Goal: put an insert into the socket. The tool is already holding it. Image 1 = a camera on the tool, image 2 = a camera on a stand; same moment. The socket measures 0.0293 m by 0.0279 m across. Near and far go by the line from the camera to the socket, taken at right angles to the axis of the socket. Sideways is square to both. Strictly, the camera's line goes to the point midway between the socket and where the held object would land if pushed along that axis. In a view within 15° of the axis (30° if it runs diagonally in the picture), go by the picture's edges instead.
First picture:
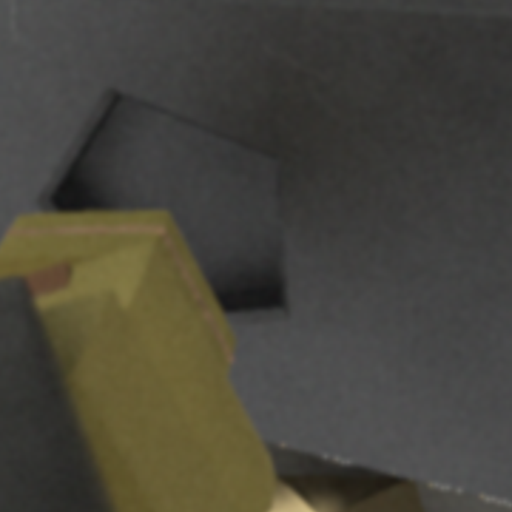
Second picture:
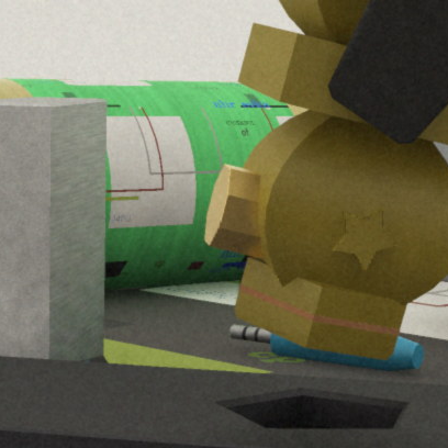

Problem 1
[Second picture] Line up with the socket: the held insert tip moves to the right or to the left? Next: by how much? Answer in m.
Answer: Right, 0.0010 m
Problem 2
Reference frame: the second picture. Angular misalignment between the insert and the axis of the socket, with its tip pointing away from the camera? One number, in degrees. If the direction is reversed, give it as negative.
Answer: 1
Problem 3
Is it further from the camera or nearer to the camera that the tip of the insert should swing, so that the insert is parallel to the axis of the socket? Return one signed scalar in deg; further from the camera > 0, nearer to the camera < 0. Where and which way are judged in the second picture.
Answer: -1
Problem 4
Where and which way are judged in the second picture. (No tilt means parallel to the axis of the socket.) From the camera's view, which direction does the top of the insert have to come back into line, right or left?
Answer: Left
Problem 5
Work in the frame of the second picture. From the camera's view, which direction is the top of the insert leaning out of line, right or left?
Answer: Right
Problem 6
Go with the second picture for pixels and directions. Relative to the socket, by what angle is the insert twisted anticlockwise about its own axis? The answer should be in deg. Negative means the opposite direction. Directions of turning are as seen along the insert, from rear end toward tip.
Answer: 22
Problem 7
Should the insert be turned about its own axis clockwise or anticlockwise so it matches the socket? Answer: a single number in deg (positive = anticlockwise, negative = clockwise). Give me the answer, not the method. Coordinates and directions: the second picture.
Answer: -22
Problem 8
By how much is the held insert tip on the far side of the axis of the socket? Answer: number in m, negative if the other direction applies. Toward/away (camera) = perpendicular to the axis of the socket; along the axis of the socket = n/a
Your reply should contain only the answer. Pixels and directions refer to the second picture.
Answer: -0.0022
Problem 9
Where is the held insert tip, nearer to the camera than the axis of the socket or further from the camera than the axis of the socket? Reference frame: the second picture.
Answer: Nearer
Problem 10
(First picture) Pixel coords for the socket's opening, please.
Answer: (165, 223)
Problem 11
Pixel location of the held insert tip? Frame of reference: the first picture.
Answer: (112, 298)
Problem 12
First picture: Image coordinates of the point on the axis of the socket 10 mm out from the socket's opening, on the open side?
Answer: (124, 270)
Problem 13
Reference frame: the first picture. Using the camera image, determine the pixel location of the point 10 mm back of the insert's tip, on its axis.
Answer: (87, 355)
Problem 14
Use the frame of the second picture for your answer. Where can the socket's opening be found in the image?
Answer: (317, 409)
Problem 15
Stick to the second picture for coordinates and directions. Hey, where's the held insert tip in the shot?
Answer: (313, 334)
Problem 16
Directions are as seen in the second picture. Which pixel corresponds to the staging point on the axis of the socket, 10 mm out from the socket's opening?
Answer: (319, 346)
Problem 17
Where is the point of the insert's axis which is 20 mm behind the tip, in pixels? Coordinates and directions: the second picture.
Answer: (348, 209)
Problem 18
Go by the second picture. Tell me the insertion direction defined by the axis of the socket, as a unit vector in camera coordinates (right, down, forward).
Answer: [-0.02, 0.99, 0.16]
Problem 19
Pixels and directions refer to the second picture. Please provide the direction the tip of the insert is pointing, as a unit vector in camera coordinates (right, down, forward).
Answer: [-0.25, 0.95, 0.18]
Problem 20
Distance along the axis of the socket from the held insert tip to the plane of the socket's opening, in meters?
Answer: 0.0121 m
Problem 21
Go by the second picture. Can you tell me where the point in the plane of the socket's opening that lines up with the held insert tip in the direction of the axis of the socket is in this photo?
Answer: (310, 411)
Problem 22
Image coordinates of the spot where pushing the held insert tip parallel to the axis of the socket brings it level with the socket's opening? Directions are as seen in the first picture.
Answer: (161, 240)
